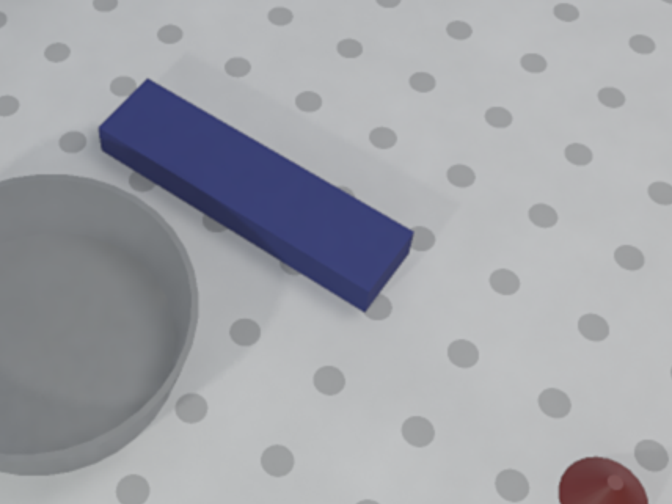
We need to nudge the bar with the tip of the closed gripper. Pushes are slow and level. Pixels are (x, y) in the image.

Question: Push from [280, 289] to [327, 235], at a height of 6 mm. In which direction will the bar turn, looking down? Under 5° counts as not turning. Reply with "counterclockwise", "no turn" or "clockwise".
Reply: counterclockwise
